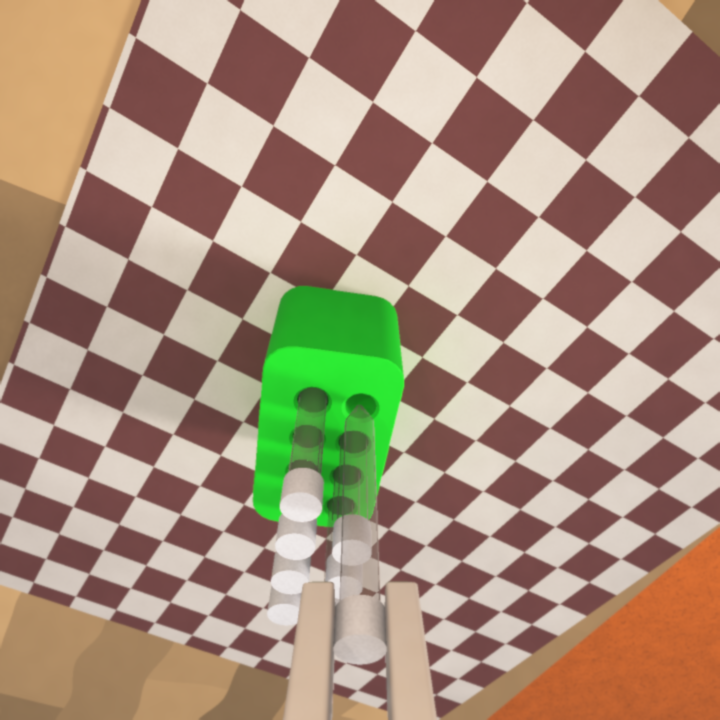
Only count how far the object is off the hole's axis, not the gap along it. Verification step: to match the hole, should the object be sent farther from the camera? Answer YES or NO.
YES

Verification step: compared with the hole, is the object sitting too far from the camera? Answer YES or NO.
NO
